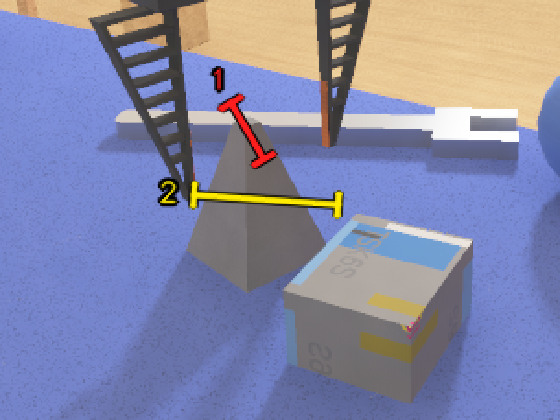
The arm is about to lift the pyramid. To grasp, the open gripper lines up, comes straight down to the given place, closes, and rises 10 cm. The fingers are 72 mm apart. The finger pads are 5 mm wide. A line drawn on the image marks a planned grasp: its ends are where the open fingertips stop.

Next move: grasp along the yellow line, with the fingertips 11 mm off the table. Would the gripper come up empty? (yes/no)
yes
